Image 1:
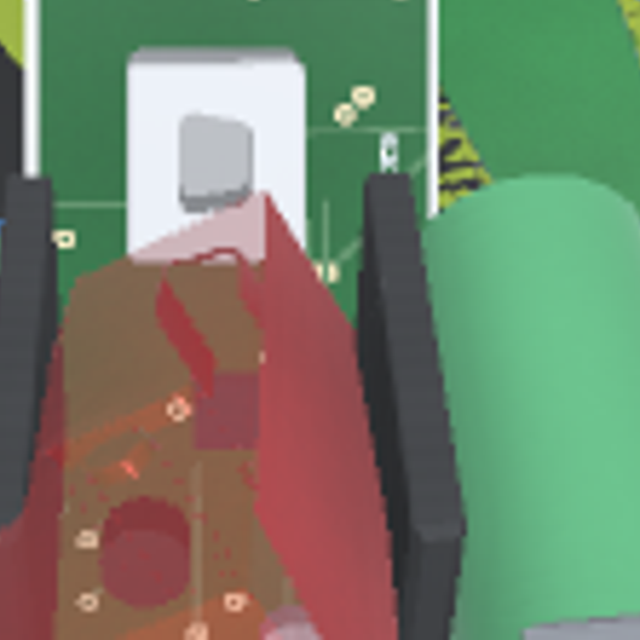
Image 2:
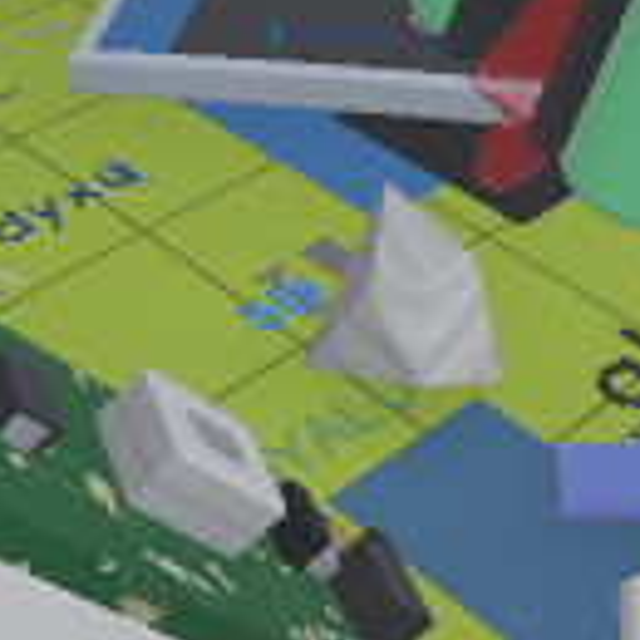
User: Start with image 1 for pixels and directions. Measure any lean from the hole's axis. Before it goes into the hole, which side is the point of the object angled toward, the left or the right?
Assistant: It's angled toward the right.
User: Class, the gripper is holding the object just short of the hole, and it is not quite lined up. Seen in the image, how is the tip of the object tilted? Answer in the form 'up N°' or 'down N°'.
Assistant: up 7°
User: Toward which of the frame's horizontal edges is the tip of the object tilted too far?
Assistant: Toward the top edge
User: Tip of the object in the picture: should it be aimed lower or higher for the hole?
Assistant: lower
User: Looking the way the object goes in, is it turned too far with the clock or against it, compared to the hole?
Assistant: Against it
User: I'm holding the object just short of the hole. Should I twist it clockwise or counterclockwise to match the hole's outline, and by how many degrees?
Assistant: Clockwise, 29 degrees.
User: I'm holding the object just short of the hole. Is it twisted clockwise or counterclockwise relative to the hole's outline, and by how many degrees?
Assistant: Counterclockwise, 29 degrees.
